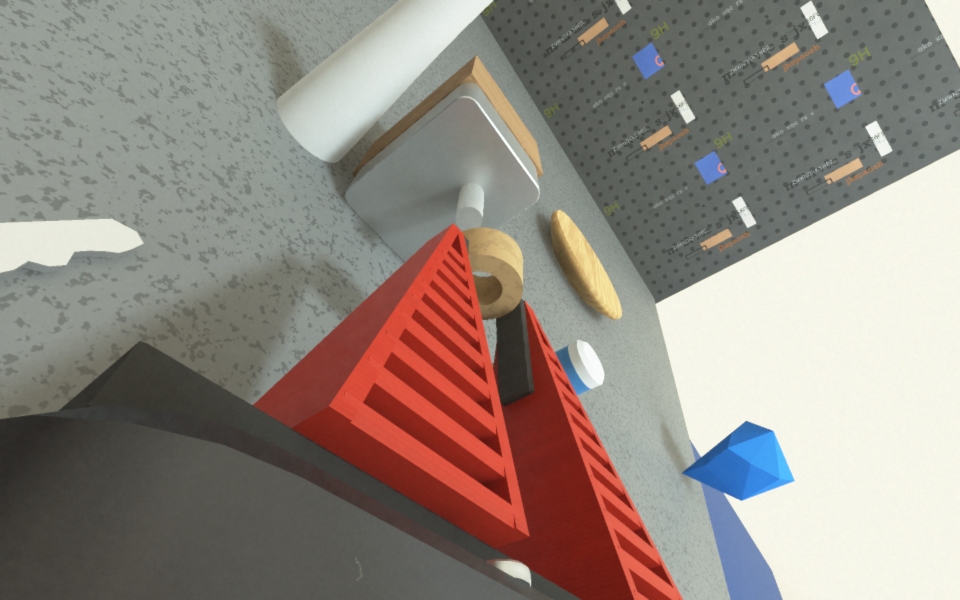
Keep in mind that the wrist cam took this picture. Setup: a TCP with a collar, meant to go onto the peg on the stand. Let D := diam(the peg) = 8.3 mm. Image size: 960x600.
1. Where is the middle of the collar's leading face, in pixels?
[482, 260]
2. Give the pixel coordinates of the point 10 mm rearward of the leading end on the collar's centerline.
[480, 285]
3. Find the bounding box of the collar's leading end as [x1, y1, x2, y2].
[443, 226, 522, 290]
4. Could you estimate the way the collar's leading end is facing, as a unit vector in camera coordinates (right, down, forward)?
[0.06, -0.66, 0.75]
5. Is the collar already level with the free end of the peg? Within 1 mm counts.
no
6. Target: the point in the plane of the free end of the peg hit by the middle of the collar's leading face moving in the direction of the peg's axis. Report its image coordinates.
[485, 212]
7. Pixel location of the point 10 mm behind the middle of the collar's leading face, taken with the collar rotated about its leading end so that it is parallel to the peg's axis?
[481, 282]
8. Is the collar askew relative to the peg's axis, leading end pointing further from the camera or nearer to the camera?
nearer
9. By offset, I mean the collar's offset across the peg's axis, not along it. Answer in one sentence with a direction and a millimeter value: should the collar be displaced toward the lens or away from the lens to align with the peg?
It should be displaced 3 mm away from the lens.
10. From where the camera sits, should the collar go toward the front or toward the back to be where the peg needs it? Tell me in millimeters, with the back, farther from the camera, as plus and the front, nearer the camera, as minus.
+3 mm
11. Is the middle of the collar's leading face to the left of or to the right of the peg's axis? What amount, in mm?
5 mm right
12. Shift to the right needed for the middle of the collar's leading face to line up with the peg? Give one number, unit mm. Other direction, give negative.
-5
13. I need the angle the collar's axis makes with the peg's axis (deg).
6
